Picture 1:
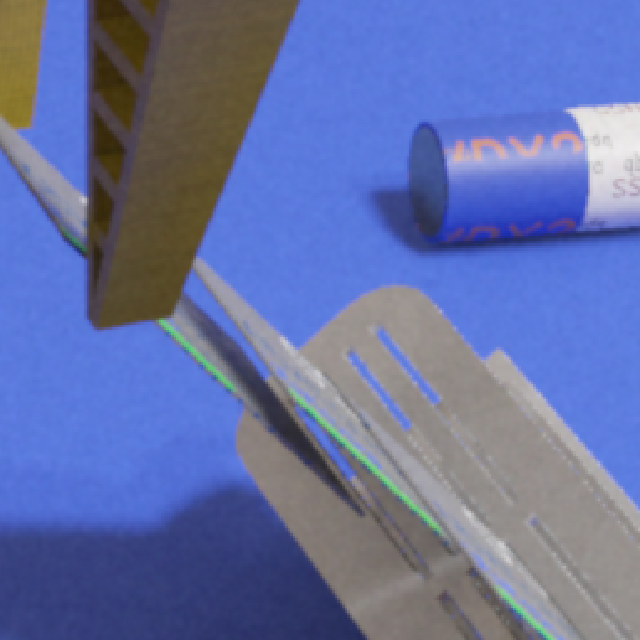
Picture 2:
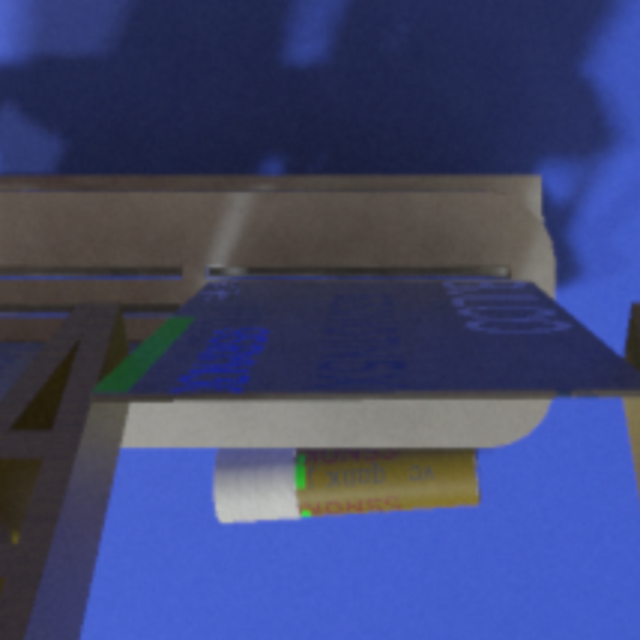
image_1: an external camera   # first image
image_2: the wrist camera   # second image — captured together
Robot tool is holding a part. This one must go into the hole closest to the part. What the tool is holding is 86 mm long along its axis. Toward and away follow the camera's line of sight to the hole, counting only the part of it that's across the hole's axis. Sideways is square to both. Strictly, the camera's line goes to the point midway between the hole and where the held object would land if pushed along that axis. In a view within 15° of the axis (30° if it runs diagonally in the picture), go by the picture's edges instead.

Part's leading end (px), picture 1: (299, 429)
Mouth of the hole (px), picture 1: (357, 485)
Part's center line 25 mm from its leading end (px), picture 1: (218, 353)
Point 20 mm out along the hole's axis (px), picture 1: (297, 430)
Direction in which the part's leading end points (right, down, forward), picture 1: [0.62, 0.49, 0.61]
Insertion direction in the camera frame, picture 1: [0.61, 0.47, 0.64]
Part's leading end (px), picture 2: (370, 283)
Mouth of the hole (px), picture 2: (358, 272)
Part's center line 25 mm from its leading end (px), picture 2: (371, 304)
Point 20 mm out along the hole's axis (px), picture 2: (353, 285)
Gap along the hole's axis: 17.1 mm
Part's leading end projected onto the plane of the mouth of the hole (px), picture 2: (373, 272)
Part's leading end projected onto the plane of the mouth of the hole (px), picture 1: (350, 476)
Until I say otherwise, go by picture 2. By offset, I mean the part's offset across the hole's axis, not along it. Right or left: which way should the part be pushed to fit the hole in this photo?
It should be pushed to the left.
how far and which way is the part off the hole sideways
2.8 mm right
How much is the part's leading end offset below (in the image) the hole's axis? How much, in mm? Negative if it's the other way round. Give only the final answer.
0.0
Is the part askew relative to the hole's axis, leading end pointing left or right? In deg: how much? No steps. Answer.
2.0 deg left
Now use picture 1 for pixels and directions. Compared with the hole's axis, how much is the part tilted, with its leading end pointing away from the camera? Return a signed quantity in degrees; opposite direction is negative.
-2.0
